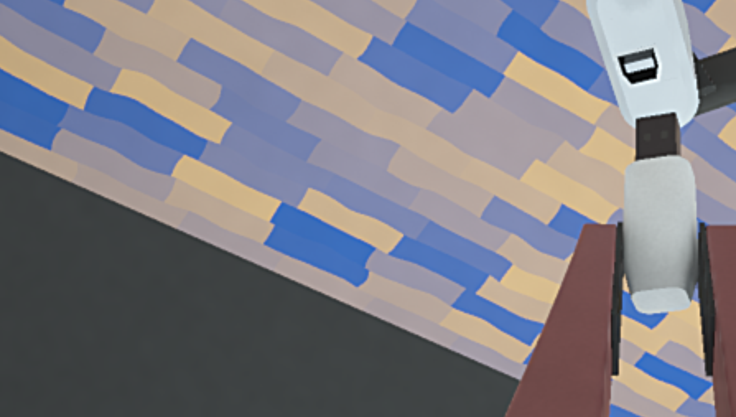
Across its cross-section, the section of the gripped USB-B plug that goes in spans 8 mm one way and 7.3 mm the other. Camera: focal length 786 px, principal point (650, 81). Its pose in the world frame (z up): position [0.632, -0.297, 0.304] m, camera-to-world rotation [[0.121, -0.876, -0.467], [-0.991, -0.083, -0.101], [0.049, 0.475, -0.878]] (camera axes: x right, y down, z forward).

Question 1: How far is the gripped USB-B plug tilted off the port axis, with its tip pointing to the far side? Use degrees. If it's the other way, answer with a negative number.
-16
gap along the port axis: 23.5 mm
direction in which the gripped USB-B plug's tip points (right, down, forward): [0.00, -0.71, 0.70]

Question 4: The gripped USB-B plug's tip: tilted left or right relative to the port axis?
right

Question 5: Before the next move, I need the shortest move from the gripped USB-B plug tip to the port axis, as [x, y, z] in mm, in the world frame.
[0.5, 4.0, -0.1]
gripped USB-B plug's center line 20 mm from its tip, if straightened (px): (663, 185)

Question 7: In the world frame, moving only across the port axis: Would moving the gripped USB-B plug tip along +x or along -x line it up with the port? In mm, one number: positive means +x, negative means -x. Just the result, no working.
0.5
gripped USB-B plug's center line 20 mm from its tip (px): (660, 208)
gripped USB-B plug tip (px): (659, 125)

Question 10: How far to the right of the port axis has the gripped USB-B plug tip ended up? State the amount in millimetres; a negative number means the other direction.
3.9

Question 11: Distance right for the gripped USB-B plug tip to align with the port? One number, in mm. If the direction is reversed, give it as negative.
-3.9
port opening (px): (639, 67)

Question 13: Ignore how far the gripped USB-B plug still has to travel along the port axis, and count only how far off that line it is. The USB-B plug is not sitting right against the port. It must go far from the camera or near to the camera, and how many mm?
Near to the camera, by 1.1 mm.

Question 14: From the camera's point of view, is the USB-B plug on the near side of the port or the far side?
The far side.
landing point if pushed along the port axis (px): (656, 70)
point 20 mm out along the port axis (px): (640, 112)

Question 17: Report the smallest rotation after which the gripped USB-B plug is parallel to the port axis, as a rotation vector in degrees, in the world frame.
[-1, 16, 0]
